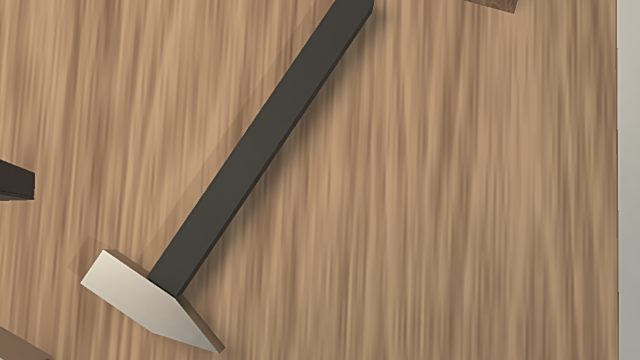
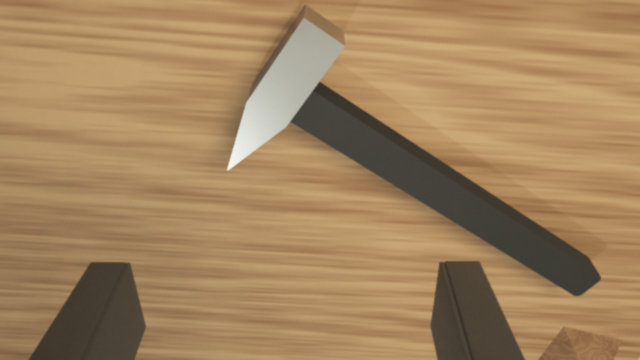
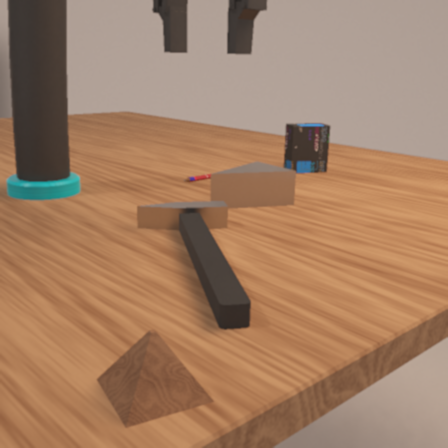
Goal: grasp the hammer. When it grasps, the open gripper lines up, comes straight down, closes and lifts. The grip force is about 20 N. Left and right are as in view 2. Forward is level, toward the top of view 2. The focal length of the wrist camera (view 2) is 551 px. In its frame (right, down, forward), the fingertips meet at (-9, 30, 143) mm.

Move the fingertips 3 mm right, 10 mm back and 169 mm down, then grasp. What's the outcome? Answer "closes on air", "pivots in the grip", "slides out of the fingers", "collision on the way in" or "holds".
holds

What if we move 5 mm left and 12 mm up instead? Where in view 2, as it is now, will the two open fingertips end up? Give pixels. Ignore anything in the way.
(104, 330) and (422, 329)

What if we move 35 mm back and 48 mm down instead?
(192, 271) and (401, 271)

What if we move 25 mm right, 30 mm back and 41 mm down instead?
(258, 273) and (476, 273)
